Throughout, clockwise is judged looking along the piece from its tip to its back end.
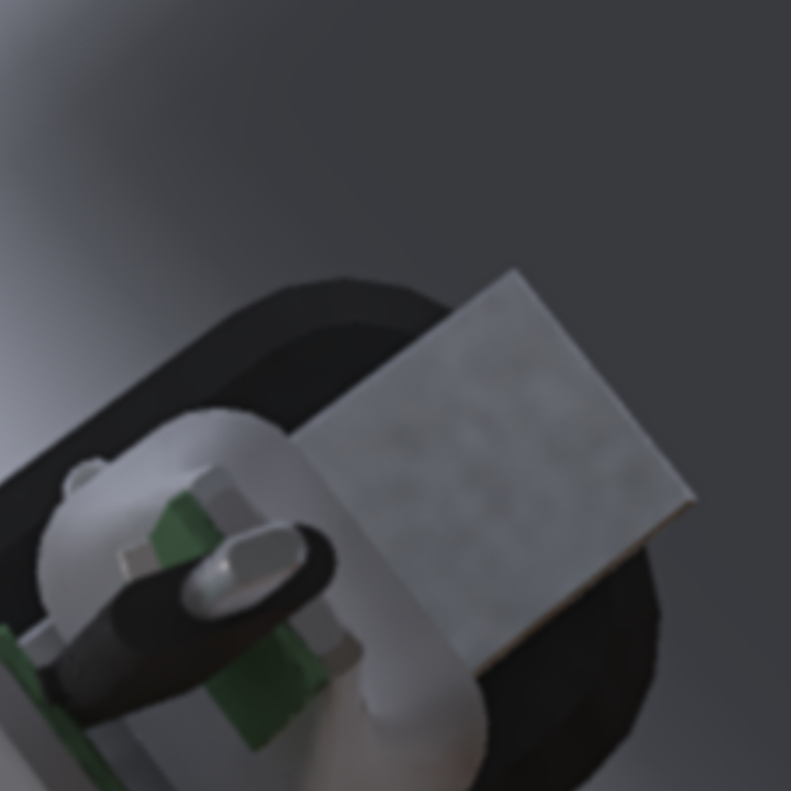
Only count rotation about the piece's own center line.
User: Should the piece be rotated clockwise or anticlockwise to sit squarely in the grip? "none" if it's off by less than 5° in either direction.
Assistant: anticlockwise
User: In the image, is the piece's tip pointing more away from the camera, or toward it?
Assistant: toward
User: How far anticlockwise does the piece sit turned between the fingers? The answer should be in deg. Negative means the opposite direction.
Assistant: -17.4
